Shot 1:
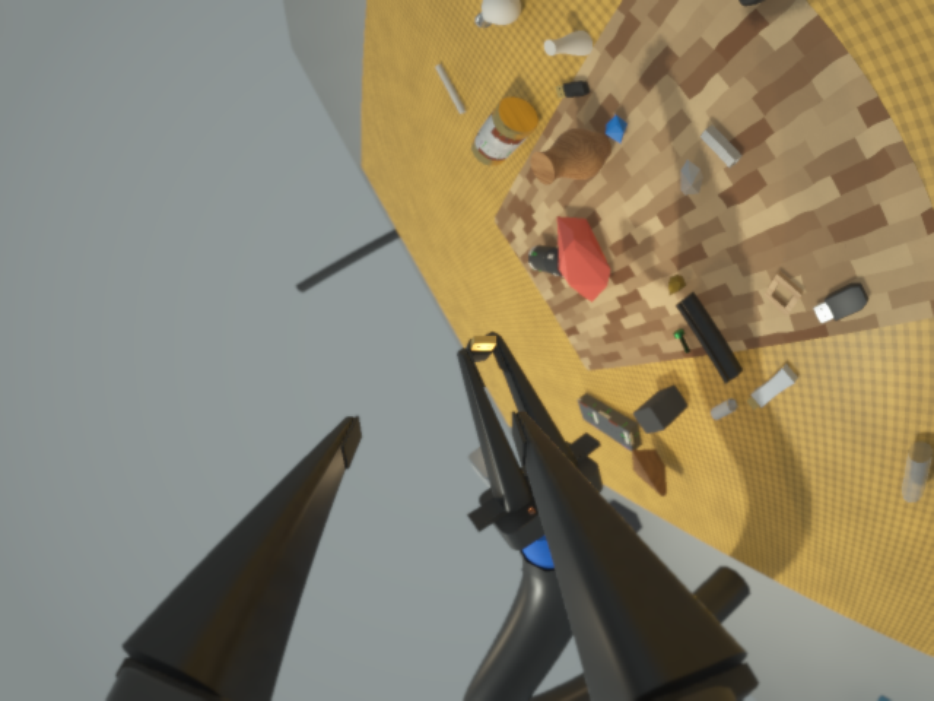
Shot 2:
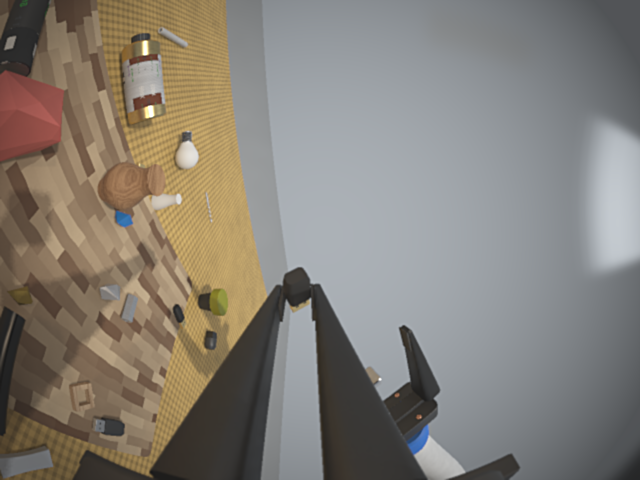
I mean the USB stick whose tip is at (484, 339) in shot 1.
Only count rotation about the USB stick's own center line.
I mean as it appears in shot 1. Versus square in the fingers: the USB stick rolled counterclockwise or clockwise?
Clockwise
